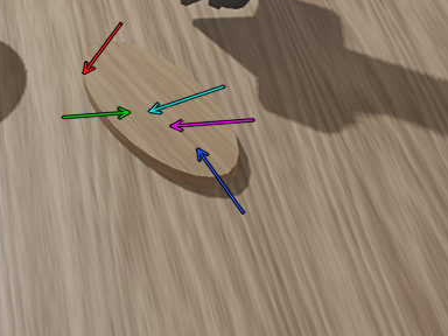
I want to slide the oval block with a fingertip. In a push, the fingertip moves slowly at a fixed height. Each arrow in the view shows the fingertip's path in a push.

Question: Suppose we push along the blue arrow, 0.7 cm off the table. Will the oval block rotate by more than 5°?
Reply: No
